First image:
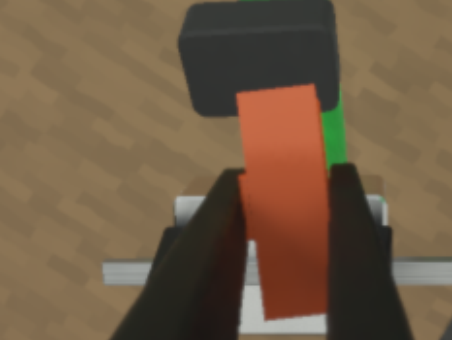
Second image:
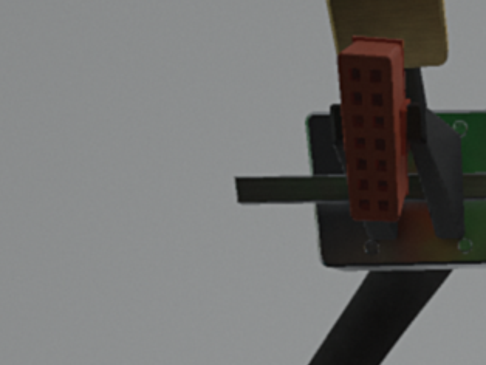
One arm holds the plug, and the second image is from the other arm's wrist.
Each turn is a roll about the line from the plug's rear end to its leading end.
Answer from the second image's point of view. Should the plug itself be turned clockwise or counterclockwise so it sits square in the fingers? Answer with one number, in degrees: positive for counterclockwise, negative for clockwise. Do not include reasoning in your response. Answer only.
4

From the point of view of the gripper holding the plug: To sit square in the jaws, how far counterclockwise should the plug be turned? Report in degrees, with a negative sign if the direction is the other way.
-4
